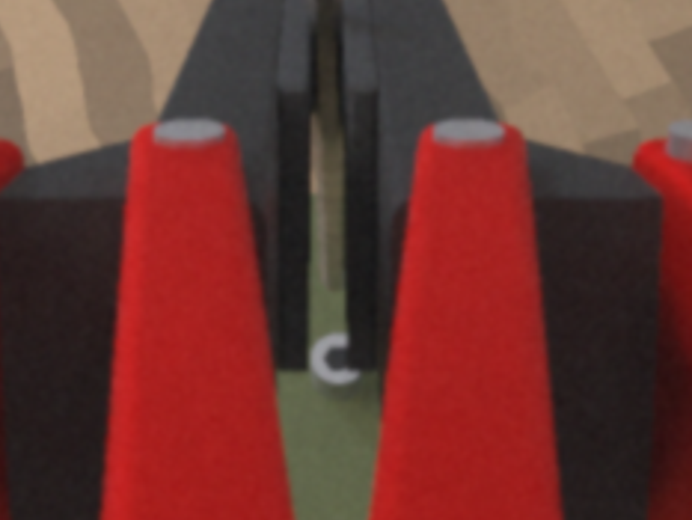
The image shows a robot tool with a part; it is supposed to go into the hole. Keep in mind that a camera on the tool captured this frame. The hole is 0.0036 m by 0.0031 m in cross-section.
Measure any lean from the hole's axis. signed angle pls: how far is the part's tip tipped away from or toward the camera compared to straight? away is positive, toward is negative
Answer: -5°

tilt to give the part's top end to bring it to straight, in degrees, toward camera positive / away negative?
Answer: +5°

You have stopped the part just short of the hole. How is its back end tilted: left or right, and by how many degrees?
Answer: Left, 2°
